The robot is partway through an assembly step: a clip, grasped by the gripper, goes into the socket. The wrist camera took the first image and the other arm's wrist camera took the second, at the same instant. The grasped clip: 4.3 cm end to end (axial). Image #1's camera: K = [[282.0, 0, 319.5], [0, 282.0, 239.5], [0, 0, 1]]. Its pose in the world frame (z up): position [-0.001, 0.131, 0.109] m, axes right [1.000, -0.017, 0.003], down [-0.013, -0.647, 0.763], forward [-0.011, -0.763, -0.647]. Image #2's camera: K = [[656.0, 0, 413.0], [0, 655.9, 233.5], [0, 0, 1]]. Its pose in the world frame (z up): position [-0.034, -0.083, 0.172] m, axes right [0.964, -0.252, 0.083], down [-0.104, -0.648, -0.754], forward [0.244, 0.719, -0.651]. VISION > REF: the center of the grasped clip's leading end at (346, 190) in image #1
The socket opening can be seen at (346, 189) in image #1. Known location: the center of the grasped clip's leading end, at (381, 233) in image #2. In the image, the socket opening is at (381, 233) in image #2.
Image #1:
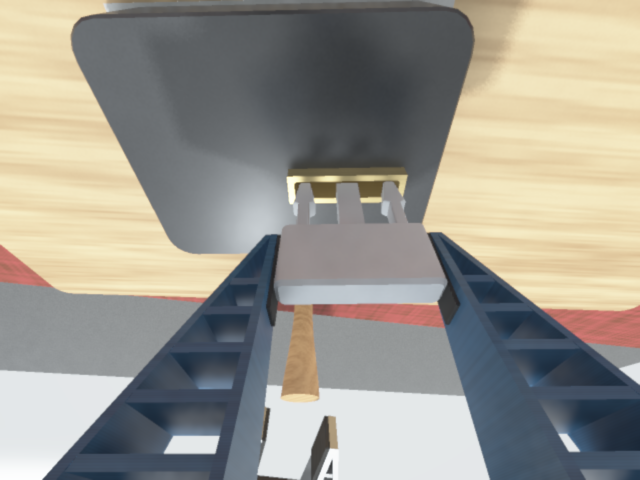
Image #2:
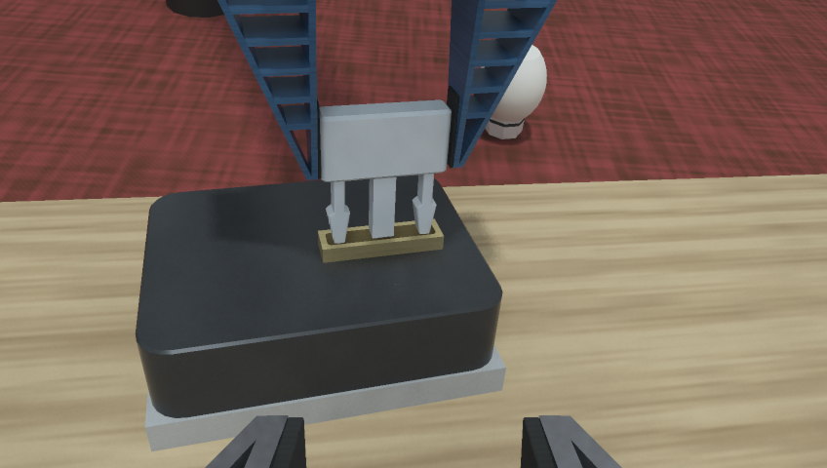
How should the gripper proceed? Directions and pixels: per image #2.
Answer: It's lined up and straight, so guide it straight in.
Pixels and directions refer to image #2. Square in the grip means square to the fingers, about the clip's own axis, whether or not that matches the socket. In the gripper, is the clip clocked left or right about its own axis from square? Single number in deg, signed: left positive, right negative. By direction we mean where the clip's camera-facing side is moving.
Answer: 0.0
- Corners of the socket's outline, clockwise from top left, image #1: (293, 182), (400, 180), (397, 197), (295, 198)
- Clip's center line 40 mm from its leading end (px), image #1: (358, 285)
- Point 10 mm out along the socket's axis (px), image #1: (348, 207)
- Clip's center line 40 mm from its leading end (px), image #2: (384, 116)
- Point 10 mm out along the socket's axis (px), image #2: (381, 206)
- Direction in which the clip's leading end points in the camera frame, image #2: [-0.05, 0.83, 0.56]
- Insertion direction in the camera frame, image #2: [-0.05, 0.83, 0.56]
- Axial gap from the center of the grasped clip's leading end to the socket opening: 0.2 mm
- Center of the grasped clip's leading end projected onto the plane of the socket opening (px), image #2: (381, 233)
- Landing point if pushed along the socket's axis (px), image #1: (346, 189)
